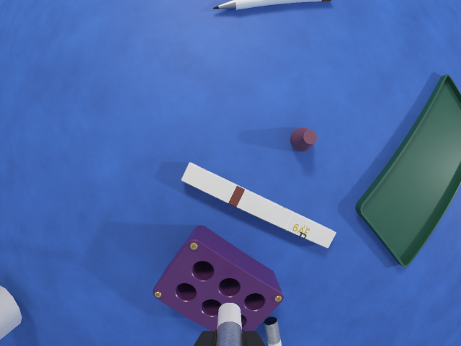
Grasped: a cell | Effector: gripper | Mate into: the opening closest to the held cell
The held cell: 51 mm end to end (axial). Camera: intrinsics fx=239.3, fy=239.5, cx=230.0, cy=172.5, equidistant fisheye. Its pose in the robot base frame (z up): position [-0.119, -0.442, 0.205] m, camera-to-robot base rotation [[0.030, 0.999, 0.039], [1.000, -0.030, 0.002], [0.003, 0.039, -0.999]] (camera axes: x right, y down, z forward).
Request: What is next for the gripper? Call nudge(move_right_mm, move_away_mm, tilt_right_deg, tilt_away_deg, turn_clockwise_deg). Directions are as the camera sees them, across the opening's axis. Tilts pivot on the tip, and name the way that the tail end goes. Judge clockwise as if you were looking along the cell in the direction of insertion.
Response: nudge(-0.1, -0.2, 0, 0, 0)
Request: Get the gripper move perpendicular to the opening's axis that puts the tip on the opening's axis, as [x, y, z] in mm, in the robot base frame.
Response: [-0.2, -0.1, 0.0]
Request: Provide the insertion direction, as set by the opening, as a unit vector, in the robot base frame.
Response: [0.00, 0.00, -1.00]
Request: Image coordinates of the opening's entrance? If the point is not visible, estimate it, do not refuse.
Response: (229, 287)
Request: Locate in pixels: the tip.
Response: (229, 310)
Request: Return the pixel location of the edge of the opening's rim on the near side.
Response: (229, 278)
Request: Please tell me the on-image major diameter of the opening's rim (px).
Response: 21 px
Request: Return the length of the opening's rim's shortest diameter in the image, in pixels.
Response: 18 px
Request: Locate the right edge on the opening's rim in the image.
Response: (240, 287)
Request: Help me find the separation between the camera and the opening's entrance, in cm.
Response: 19.1 cm
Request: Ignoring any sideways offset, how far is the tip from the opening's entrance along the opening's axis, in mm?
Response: 31.6 mm
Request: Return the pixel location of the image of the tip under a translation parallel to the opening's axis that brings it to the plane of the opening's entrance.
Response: (229, 288)
